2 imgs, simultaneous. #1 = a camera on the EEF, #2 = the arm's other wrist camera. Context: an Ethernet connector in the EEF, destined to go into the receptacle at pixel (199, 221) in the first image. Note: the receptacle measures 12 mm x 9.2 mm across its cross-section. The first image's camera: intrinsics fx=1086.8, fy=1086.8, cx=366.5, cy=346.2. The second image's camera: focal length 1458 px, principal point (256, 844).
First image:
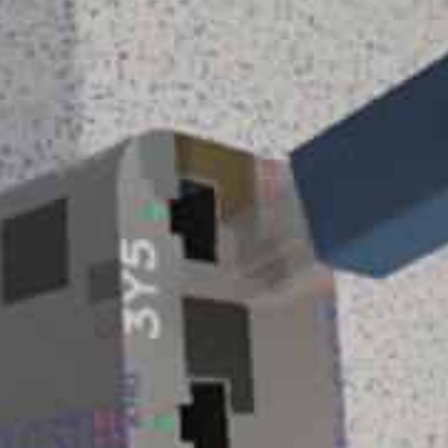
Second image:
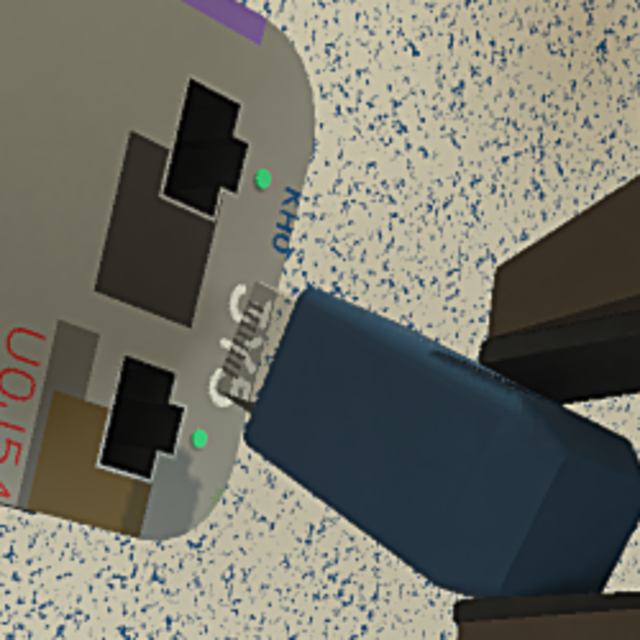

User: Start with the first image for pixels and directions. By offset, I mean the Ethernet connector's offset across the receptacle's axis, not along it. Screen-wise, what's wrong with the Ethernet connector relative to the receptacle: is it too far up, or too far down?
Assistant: It's too far down on the screen.
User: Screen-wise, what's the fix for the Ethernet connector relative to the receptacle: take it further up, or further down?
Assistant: Take it further up on the screen.
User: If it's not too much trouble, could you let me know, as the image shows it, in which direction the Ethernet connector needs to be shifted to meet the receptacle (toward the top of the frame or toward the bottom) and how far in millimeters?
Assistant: Toward the top of the frame, 7.9 mm
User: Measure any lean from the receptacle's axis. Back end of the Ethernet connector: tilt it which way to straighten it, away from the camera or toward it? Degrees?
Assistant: Toward the camera, 10.6°
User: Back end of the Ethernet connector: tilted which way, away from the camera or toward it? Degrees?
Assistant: Away from the camera, 10.6°
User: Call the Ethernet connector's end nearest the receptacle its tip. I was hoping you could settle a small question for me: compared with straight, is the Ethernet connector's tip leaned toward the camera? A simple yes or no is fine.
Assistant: Yes
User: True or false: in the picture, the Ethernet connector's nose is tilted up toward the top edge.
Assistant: False
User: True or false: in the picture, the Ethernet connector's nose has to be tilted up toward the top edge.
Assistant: True
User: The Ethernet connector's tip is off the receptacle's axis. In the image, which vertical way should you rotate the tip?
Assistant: Up
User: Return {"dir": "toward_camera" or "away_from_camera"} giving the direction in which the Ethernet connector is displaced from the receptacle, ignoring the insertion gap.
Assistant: {"dir": "toward_camera"}
